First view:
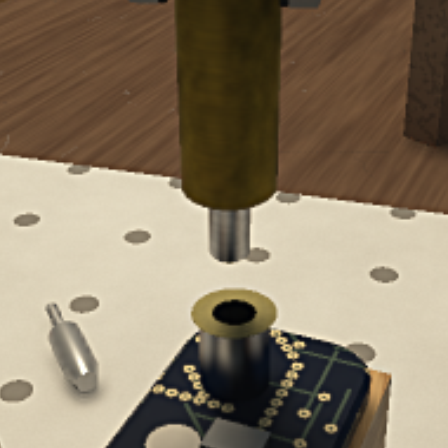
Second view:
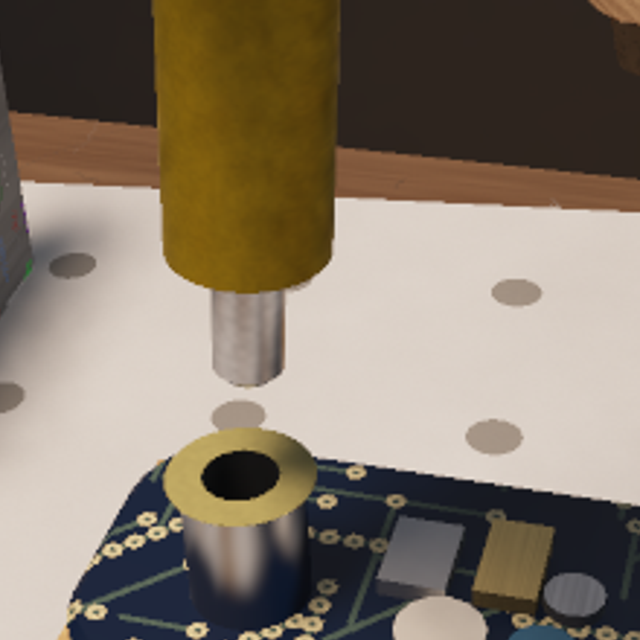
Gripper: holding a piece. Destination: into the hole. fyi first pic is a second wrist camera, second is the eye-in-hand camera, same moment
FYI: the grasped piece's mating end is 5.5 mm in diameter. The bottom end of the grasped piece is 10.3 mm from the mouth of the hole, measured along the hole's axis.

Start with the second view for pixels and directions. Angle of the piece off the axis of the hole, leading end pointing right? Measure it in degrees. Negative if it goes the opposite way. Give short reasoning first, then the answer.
Leading end at [248, 372]
20 mm back along its center line: [247, 135]
If it were straight, that would be at [228, 137]
The difference has a component of 19.4 px right
At about 14.58 px/mm, that's 19.4 / 14.58 = 1.3 mm
Its back end leans asin(1.3 / 20) = 4° that way, so its leading end points left
Answer: -4
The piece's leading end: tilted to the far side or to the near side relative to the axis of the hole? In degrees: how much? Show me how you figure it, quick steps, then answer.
If it were straight, the piece would be seen about 54° from end-on
It's seen about 55° from end-on
Its back end leans 55 - 54 = 1° to the far side, so its leading end points to the near side
Answer: near side, 1°
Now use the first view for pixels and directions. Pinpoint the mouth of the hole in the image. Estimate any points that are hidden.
[234, 312]
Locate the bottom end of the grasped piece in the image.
[229, 255]
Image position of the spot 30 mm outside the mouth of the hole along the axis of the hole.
[232, 115]
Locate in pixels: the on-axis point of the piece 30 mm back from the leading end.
[228, 44]
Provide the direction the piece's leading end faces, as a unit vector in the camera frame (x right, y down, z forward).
[0.00, 0.83, 0.55]
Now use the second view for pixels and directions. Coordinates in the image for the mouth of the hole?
[240, 475]
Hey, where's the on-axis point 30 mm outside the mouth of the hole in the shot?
[208, 139]
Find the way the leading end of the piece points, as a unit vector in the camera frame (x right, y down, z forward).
[0.00, 0.83, 0.55]
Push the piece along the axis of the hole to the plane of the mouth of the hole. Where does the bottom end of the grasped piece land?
[257, 477]
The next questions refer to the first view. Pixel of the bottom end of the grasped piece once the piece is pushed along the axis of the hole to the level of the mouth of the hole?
[230, 318]
